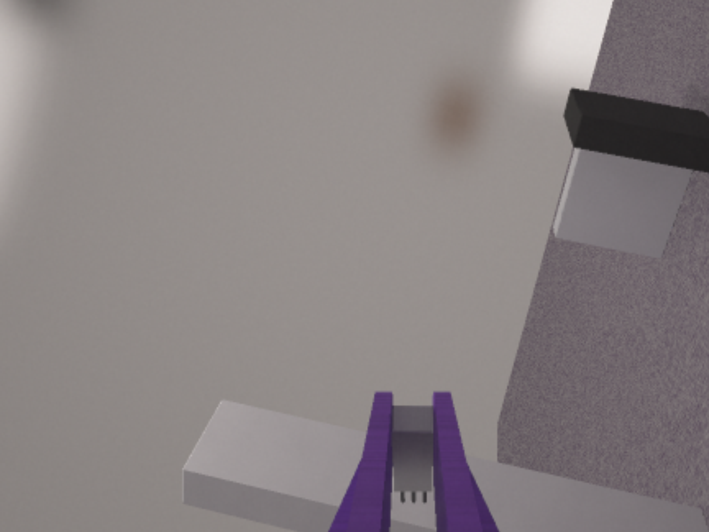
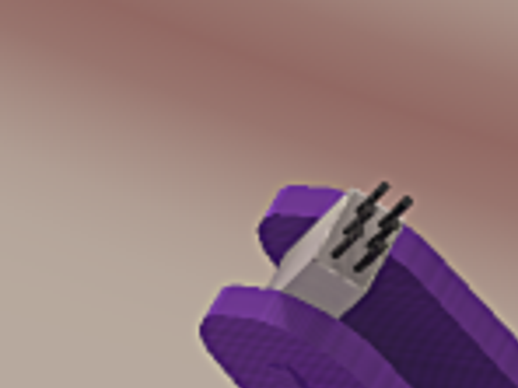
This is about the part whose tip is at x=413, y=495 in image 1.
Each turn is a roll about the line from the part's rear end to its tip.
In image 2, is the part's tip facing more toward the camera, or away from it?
toward
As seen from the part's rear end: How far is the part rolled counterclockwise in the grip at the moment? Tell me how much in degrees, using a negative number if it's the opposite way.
-0.7
